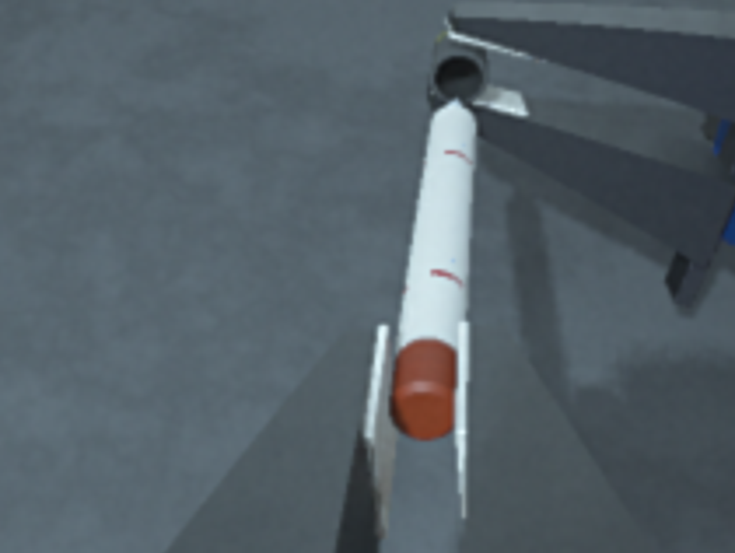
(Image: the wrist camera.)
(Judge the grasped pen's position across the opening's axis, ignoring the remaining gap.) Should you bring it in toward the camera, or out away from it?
In toward the camera
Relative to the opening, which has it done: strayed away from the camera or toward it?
away
